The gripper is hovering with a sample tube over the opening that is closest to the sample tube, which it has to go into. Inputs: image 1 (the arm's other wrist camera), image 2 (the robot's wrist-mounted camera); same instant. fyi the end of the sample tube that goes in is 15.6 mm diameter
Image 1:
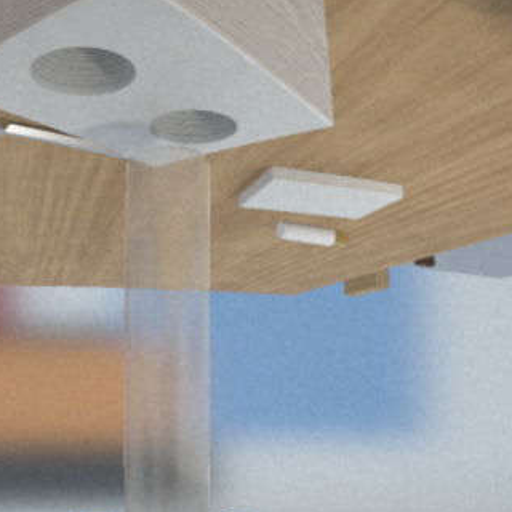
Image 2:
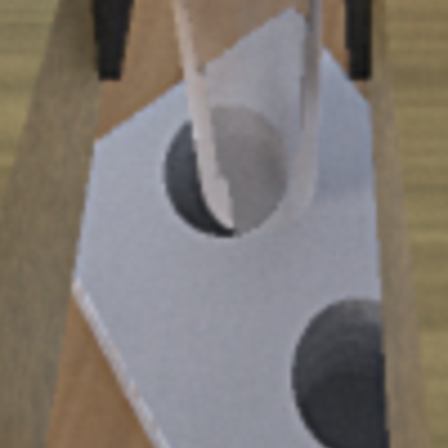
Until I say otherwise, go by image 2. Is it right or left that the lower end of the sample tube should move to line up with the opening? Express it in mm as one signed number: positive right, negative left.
-4.4
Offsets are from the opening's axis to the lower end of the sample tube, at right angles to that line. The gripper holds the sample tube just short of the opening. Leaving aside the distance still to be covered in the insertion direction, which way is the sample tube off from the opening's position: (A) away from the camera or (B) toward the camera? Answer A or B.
B
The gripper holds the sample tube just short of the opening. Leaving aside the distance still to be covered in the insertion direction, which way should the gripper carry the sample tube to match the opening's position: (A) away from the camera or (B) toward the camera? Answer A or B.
A
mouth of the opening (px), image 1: (193, 128)
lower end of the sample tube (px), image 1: (168, 158)
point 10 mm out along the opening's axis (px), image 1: (193, 174)
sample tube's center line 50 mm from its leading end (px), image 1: (166, 424)
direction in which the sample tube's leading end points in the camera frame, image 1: [0.00, -1.00, -0.01]
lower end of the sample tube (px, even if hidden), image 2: (259, 174)
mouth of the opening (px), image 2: (226, 168)
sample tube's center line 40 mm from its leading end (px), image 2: (251, 45)
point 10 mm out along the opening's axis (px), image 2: (223, 141)
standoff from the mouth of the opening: 7.9 mm
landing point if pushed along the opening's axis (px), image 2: (260, 194)
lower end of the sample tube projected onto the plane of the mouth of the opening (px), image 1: (168, 121)
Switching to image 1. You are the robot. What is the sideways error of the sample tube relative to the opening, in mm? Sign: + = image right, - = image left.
-4.9 mm
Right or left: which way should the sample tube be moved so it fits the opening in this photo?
right
